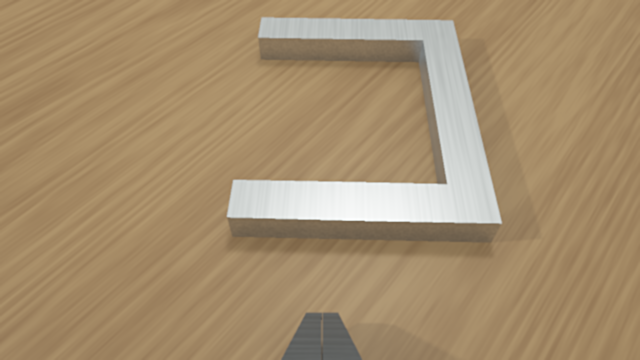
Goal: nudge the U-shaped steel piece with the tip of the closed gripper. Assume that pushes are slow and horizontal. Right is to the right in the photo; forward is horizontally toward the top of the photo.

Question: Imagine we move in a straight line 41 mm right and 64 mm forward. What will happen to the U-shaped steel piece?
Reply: It slides, and turns counterclockwise by about 10° (seen from above).
